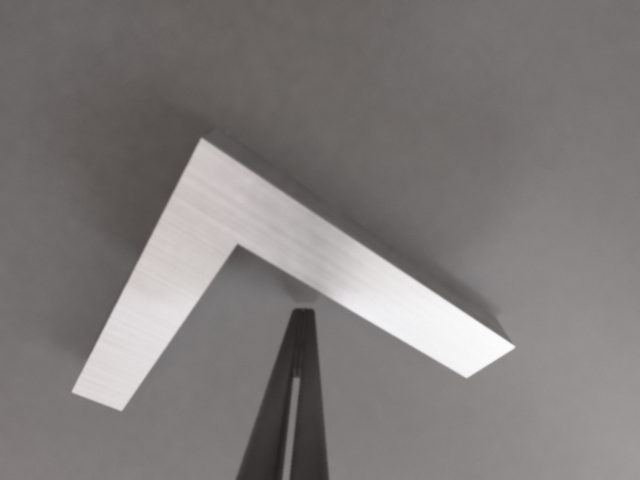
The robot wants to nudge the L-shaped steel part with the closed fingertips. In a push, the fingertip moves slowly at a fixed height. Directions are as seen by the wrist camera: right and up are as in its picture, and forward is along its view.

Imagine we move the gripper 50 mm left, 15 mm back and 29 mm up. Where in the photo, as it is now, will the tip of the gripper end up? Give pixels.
(163, 240)

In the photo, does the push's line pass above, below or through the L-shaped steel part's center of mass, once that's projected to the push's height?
Through it

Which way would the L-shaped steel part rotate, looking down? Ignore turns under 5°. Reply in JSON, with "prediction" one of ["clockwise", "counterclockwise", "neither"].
{"prediction": "neither"}

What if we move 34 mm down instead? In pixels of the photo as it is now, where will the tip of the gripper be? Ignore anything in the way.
(304, 395)

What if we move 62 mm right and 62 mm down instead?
(456, 462)
